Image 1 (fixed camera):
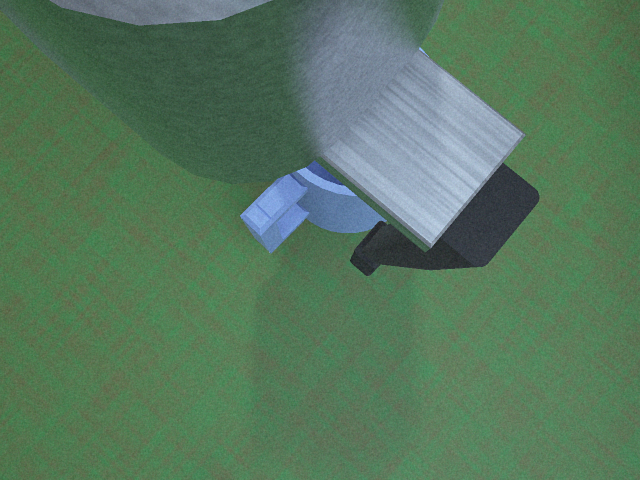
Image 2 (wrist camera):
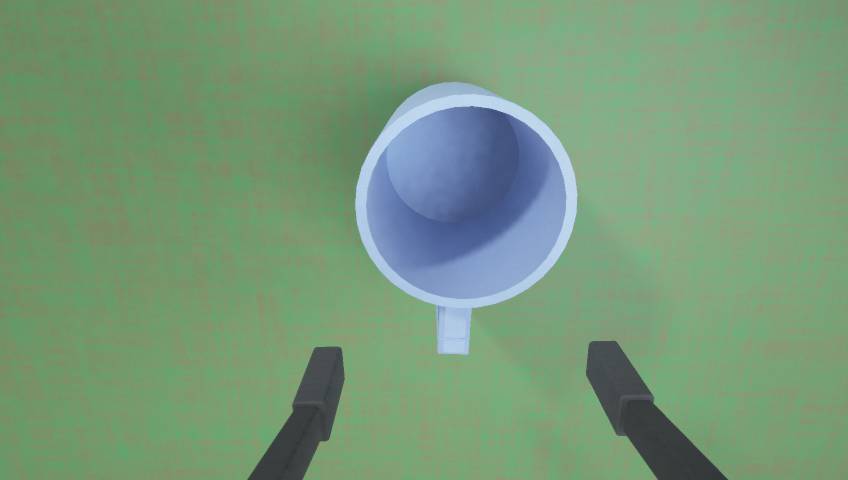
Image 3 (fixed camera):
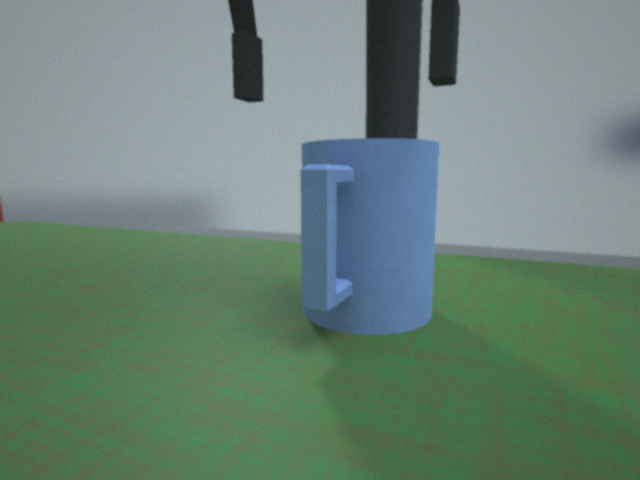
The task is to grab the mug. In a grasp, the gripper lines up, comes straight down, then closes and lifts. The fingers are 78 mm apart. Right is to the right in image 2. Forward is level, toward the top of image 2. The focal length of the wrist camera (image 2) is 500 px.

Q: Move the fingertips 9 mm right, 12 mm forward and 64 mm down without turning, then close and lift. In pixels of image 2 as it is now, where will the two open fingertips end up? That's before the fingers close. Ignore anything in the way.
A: (385, 256) and (565, 252)

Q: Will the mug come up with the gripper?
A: Yes.

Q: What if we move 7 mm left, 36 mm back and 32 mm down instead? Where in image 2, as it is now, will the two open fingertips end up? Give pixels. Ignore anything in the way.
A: (344, 393) and (536, 390)

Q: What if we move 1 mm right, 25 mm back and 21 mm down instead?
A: (359, 388) and (566, 384)
